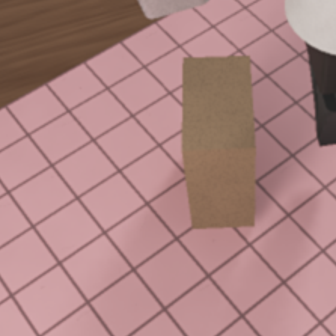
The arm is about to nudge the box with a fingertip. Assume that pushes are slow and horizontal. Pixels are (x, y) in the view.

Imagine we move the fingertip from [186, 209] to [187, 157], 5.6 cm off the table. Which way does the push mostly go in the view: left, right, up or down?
up

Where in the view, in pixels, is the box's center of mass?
[220, 145]

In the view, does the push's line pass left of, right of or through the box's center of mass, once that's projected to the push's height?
Left of it

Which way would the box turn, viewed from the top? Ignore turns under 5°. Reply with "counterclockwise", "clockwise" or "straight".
clockwise
